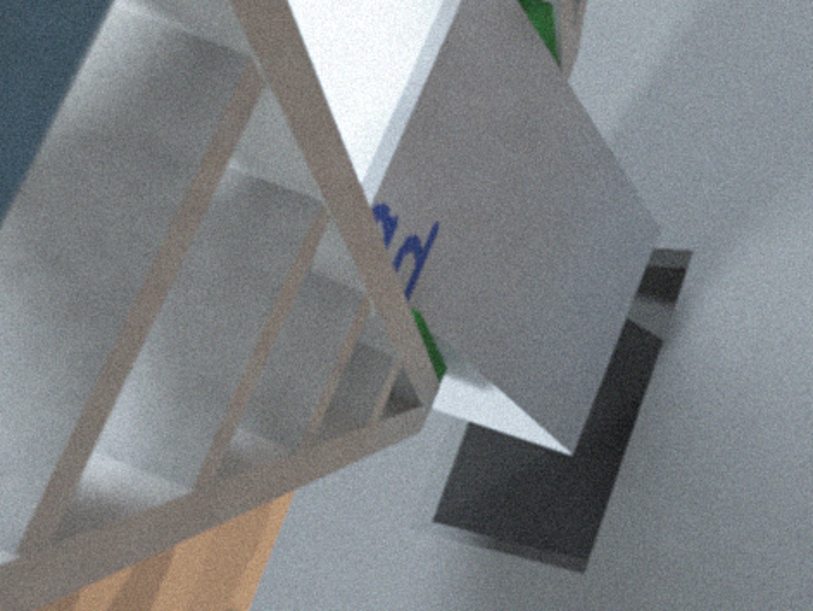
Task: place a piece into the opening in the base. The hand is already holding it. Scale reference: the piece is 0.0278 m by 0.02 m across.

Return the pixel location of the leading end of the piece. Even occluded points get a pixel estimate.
(541, 319)
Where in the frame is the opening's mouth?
(547, 393)
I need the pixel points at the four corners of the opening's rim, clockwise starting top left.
(520, 252), (679, 262), (578, 557), (422, 517)
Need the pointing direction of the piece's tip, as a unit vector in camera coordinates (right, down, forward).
[0.26, 0.36, 0.90]
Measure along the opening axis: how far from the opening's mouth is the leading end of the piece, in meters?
0.009 m
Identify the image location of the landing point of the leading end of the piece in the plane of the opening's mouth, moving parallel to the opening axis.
(589, 346)
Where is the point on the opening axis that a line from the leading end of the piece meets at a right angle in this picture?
(498, 367)
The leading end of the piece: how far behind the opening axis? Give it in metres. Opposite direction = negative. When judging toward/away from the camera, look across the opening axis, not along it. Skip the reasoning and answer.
-0.002
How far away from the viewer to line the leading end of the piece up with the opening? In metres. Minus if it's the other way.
0.002
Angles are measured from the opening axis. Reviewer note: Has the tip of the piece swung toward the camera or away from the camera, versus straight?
The tip has swung 25° away from the camera.
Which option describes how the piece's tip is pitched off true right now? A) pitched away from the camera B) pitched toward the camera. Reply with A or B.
A
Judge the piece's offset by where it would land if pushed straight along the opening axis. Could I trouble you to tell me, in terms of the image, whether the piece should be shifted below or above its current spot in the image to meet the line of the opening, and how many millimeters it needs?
Below, 7 mm
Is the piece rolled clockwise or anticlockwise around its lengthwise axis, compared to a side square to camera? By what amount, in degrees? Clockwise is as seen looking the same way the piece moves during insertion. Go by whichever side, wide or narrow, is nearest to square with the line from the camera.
anticlockwise, 28 deg
